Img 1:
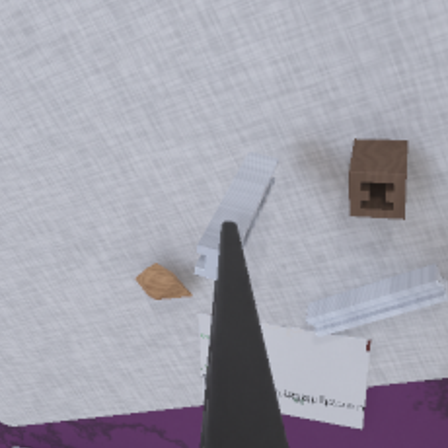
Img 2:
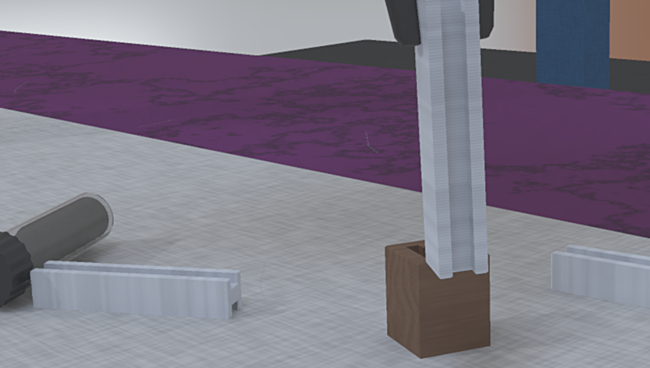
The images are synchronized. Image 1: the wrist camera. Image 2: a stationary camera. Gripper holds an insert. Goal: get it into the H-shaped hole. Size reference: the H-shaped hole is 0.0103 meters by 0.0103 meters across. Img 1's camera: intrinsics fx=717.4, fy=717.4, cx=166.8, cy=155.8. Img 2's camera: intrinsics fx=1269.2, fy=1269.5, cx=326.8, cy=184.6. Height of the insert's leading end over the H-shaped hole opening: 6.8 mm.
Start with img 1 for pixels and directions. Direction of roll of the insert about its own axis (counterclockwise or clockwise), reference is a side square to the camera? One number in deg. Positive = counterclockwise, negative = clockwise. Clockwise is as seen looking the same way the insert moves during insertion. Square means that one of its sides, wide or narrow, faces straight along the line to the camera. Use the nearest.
15
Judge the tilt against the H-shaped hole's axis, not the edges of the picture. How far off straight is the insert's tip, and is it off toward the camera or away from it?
3°, away from the camera
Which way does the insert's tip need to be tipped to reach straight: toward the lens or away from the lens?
Toward the lens, by 3°.
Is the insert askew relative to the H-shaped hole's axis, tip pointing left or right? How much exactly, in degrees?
right, 3°
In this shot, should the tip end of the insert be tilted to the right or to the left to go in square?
It should be tilted to the left.
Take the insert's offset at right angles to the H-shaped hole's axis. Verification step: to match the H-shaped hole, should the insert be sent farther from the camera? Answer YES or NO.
YES
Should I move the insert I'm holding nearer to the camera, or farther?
I should move it farther.
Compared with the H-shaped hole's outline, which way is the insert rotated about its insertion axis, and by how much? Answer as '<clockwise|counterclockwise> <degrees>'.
clockwise 11
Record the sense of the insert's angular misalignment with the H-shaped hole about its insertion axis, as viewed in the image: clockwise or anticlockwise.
clockwise
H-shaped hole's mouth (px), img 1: (377,196)
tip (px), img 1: (262,167)
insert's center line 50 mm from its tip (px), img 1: (217,256)
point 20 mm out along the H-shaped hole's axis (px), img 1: (373,233)
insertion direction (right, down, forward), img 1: [0.29, -0.51, 0.81]
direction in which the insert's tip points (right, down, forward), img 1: [0.34, -0.46, 0.82]
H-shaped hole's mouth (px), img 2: (436,249)
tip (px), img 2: (456,268)
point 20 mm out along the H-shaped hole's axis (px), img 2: (434,162)
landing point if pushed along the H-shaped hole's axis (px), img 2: (457,301)
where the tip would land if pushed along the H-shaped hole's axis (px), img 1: (265,156)
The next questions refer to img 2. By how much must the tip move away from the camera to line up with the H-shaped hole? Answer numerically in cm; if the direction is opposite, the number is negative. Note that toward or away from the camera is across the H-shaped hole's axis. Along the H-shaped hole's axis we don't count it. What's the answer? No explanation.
3.74
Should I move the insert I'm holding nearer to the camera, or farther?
I should move it farther.
